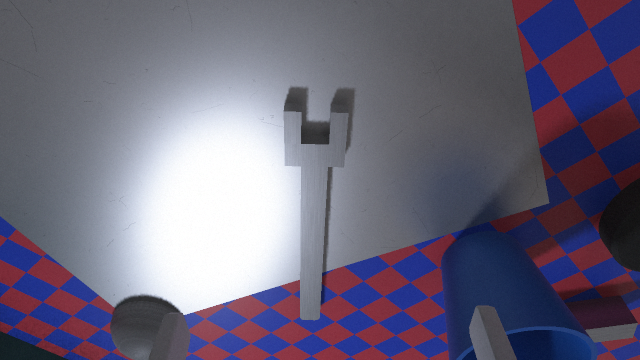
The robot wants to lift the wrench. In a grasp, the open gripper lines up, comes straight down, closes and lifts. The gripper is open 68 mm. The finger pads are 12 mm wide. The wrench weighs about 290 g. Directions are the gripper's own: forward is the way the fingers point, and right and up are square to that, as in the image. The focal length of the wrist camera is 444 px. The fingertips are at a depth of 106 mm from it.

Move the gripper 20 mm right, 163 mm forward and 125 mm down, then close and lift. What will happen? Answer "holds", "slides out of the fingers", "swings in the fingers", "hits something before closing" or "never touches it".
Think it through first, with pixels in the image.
Open fingertips: (306, 222) and (403, 220)
Their height above the table: 3 mm
Way in: a finger hits the wrench at (305, 225).
Answer: hits something before closing

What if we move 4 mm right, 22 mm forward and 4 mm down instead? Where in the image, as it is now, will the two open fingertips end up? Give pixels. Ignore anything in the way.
(219, 263) and (461, 257)

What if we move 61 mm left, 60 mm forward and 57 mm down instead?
(104, 281) and (264, 278)

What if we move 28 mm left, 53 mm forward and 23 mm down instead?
(157, 234) and (344, 230)
